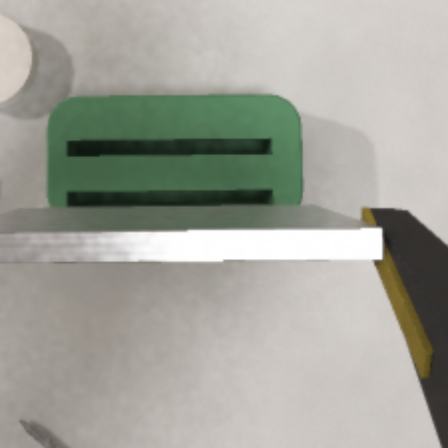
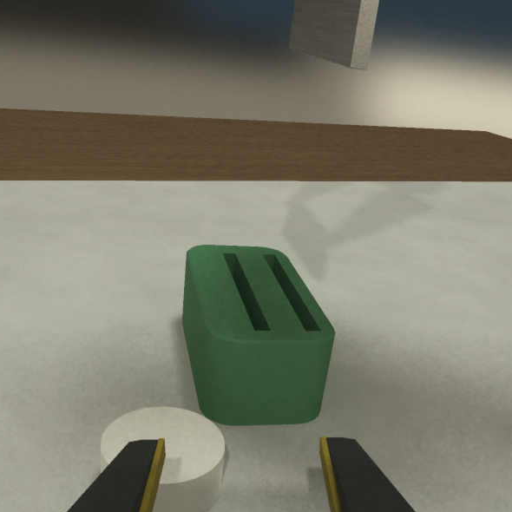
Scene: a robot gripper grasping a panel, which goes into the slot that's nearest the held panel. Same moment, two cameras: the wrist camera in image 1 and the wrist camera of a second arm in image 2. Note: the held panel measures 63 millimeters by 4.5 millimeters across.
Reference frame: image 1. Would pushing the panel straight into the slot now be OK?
Yes. It's lined up and straight, so guide it straight in.
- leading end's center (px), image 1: [167, 216]
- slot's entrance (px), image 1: [170, 198]
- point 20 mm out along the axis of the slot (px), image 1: [169, 202]
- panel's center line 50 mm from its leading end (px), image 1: [163, 240]
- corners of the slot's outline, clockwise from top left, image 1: [66, 191], [273, 189], [273, 205], [66, 207]
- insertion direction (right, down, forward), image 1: [-0.01, 0.11, 0.99]
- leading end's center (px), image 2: [322, 57]
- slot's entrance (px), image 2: [288, 287]
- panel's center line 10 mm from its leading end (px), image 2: [327, 19]
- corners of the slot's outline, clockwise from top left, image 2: [262, 254], [274, 254], [321, 331], [305, 331]
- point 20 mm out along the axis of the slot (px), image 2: [296, 232]
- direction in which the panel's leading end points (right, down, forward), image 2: [-0.11, 0.88, 0.45]
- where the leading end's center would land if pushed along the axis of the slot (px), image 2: [288, 287]
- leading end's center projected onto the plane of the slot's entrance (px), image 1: [170, 198]
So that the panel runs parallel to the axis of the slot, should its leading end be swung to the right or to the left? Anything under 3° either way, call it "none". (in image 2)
none
